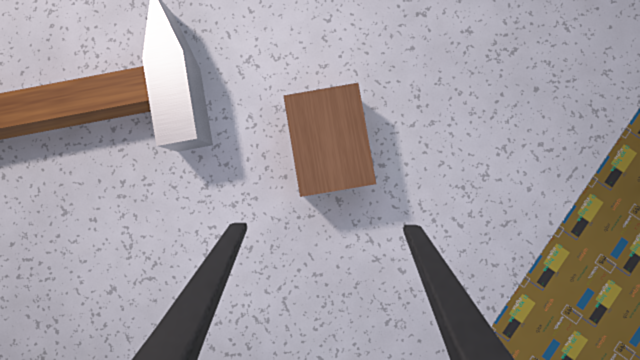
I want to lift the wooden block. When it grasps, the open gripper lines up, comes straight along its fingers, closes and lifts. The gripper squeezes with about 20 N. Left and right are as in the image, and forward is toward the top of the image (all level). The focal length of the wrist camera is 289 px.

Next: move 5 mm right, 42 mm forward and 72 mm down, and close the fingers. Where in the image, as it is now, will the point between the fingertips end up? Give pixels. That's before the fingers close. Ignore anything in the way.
[331, 151]

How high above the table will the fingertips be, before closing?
33 mm

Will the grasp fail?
Yes
